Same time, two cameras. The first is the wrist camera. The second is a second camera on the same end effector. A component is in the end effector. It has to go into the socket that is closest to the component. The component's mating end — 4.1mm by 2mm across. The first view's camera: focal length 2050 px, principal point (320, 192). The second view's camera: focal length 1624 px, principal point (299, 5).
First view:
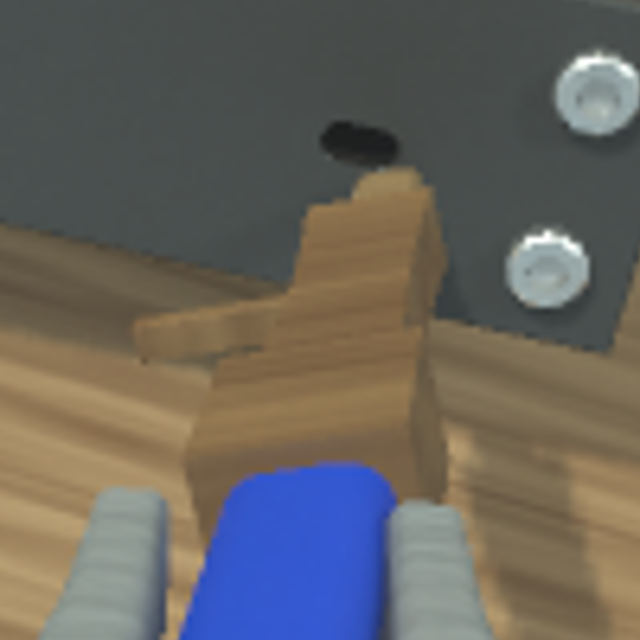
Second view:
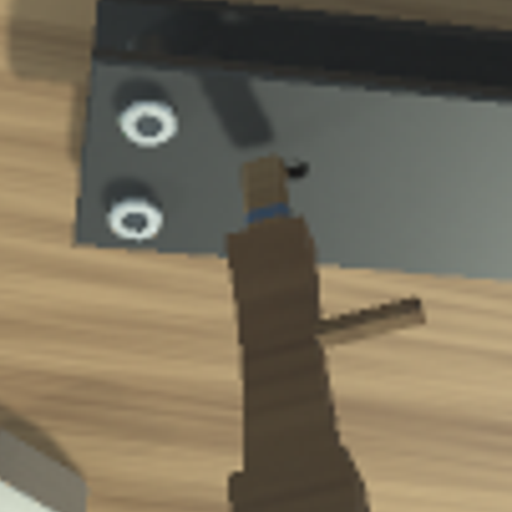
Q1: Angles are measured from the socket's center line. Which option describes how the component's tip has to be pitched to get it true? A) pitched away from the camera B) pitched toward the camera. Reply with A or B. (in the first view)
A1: B

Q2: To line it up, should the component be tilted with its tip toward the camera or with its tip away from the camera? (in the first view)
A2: Tilt it 6° with its tip toward the camera.

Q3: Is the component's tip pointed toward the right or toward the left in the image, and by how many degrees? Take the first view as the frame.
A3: Toward the right, 3°

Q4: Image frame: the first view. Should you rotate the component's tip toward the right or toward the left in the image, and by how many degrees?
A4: Toward the left, 3°

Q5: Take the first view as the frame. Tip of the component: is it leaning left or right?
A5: Right.

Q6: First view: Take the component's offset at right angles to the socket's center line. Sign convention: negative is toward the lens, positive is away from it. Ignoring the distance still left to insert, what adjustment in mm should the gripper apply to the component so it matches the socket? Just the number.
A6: -1.8

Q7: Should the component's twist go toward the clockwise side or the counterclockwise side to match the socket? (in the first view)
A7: clockwise

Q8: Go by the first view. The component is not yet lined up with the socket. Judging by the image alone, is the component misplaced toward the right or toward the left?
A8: Toward the right

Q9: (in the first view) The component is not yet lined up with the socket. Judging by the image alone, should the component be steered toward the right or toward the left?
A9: Toward the left

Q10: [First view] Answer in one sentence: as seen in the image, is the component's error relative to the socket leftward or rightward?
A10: Its error is rightward.
